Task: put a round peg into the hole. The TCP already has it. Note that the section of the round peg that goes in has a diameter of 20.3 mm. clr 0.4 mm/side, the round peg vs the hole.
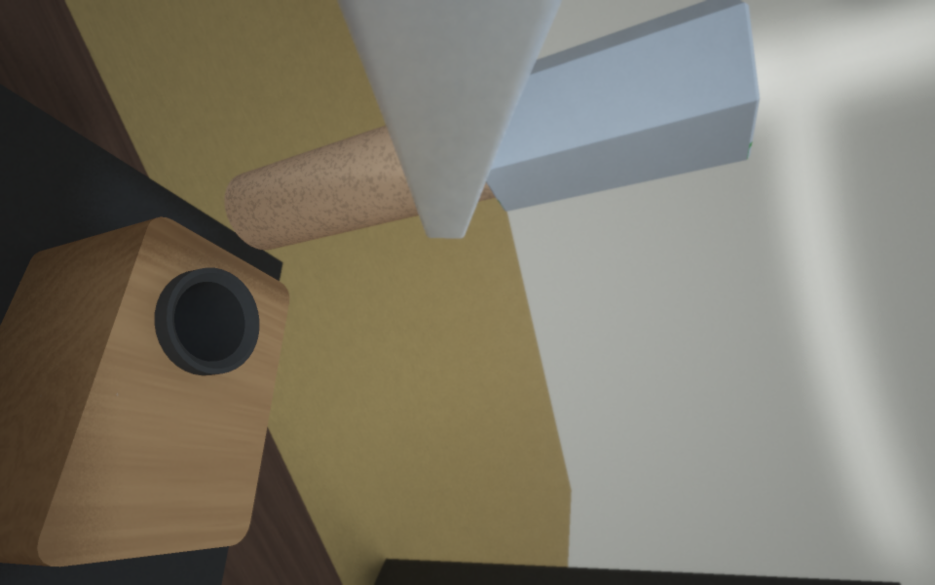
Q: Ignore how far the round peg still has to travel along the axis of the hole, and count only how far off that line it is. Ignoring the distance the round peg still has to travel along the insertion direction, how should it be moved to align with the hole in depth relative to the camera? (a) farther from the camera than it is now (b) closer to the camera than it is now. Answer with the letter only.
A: b
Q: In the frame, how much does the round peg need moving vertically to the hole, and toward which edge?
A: 25.0 mm, toward the bottom edge
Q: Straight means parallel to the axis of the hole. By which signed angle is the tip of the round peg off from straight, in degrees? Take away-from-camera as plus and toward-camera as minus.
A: +5°
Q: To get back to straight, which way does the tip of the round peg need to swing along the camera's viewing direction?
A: Toward the camera
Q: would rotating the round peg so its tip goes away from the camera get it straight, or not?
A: no
